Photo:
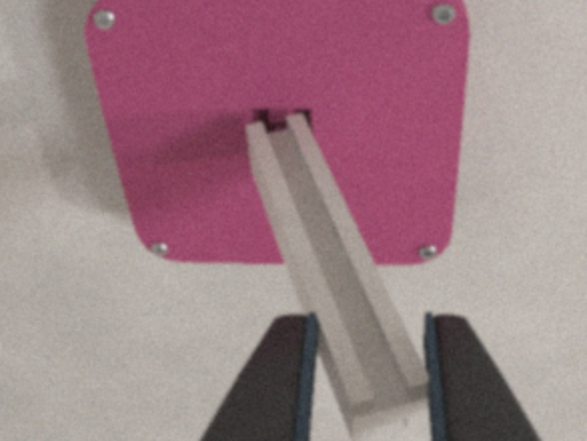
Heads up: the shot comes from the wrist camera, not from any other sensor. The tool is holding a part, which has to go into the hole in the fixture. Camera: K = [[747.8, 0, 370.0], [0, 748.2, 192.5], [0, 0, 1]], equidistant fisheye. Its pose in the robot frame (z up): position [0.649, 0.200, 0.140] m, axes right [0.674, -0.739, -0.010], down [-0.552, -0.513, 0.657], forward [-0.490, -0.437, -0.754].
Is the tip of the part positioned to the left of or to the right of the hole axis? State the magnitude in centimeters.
0.1 cm left
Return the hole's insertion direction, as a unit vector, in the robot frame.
[0.00, 0.00, -1.00]
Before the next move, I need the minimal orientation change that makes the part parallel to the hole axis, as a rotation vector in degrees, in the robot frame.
[-15, -13, 0]
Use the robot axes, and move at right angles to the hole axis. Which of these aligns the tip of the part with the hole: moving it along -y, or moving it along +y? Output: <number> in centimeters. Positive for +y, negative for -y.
-0.1
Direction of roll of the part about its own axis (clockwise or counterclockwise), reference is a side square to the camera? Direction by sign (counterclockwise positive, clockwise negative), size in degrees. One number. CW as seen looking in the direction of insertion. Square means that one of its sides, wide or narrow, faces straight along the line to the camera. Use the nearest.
-13
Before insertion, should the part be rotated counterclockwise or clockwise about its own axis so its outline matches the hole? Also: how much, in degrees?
0°
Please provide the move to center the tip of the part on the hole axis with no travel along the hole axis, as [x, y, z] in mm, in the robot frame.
[-0.5, -1.3, 0.0]
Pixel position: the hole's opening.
(282, 134)
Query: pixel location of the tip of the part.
(276, 142)
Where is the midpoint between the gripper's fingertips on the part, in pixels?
(370, 327)
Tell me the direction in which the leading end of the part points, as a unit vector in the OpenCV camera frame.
[-0.33, -0.63, 0.71]
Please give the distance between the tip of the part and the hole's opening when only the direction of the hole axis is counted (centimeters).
0.4
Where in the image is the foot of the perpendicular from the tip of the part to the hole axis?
(280, 147)
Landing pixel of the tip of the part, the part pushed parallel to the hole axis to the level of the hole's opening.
(278, 129)
